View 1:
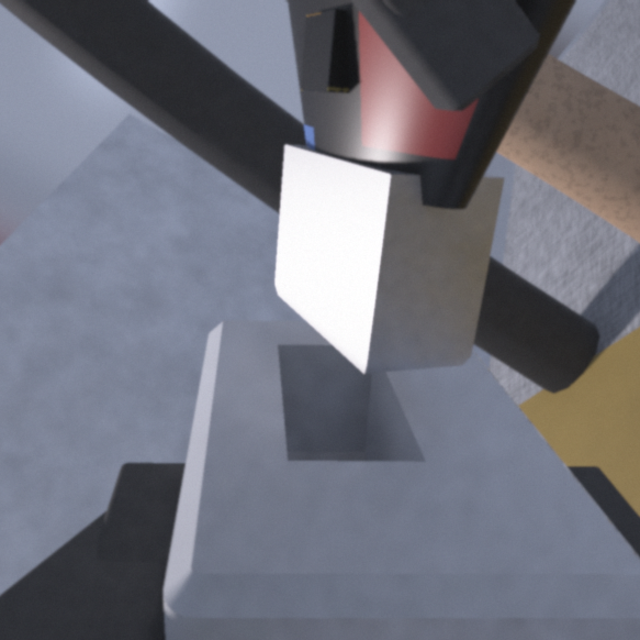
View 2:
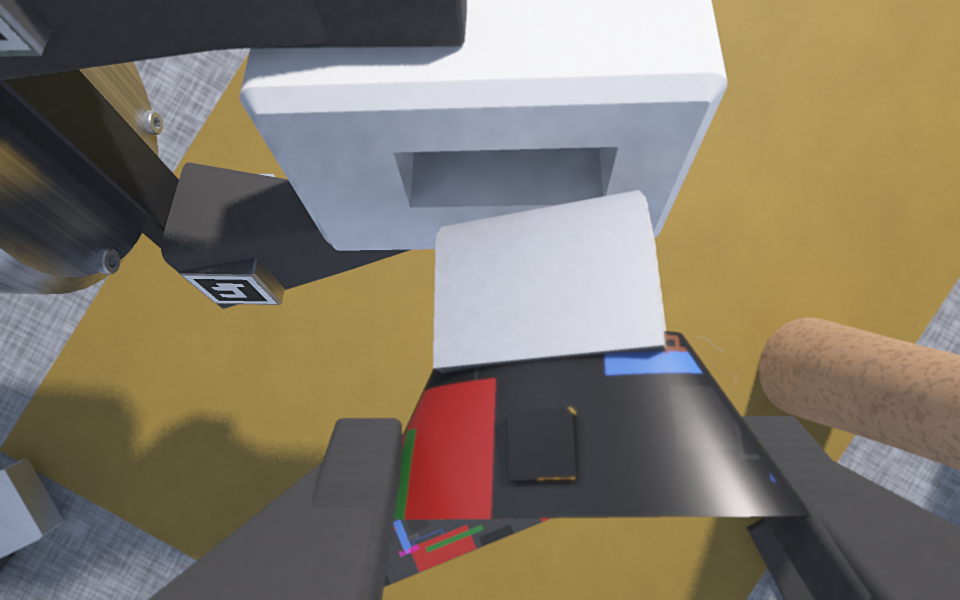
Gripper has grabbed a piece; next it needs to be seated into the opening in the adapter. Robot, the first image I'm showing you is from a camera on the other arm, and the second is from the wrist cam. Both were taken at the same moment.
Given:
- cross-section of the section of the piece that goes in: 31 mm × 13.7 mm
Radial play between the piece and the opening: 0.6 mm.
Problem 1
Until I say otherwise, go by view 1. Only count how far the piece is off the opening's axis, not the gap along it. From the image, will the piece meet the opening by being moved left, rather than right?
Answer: Yes

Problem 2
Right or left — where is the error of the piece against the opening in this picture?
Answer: Right

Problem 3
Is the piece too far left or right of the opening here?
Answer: right

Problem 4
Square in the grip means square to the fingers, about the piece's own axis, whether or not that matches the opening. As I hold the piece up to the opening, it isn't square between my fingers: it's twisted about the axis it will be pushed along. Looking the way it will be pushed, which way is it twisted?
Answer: Counterclockwise

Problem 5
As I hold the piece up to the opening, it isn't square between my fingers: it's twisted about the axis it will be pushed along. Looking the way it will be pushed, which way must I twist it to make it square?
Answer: Clockwise

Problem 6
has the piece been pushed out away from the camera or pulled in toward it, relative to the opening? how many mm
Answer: pushed out away from the camera, 6.6 mm

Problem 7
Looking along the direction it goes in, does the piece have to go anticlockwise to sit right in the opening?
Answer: No

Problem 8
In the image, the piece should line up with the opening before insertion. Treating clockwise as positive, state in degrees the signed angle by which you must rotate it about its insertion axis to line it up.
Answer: +17°

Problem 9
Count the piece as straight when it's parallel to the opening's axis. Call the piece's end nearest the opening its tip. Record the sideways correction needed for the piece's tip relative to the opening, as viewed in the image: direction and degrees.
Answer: Right, 2°
